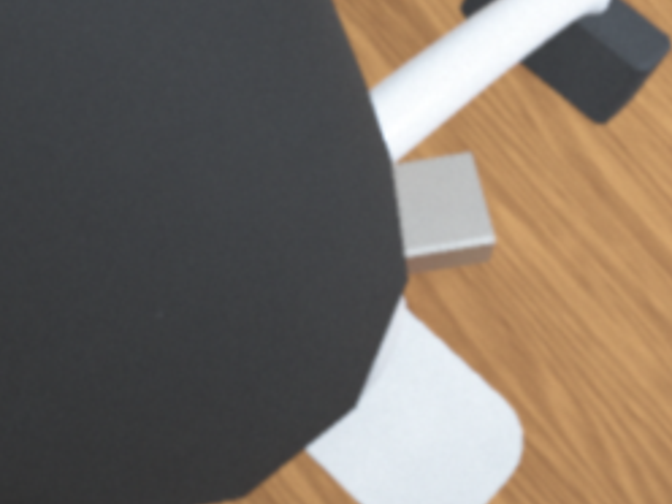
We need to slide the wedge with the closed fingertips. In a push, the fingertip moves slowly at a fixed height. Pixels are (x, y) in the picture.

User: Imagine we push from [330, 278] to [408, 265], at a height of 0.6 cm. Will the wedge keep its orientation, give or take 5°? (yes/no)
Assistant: no

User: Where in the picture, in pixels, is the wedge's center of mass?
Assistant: [425, 224]

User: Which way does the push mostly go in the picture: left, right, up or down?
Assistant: right
